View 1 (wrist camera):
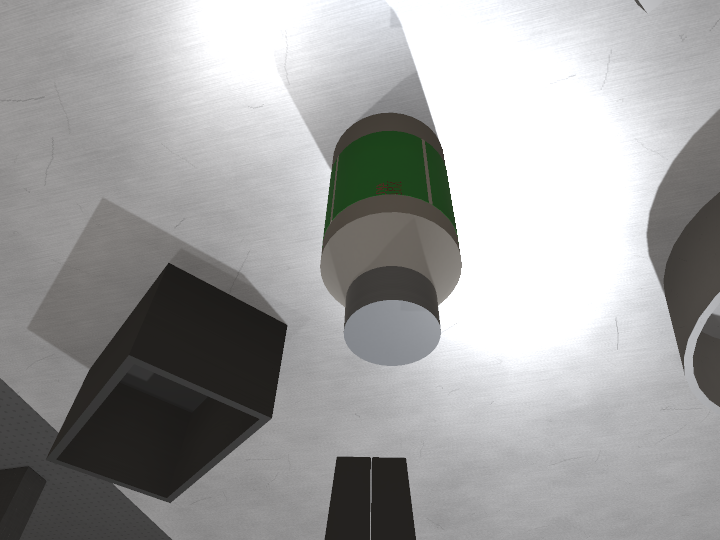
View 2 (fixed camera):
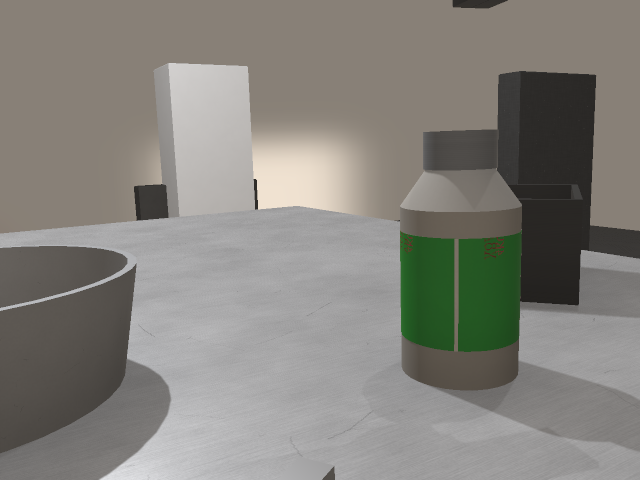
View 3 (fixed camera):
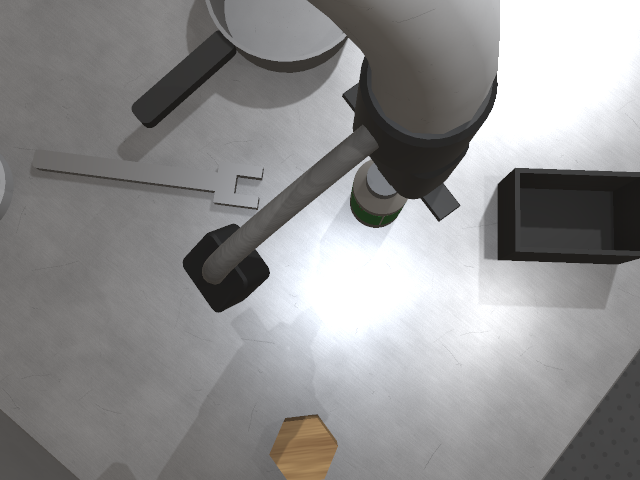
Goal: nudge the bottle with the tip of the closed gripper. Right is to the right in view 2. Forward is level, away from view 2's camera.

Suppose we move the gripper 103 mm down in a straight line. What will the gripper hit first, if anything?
The bottle
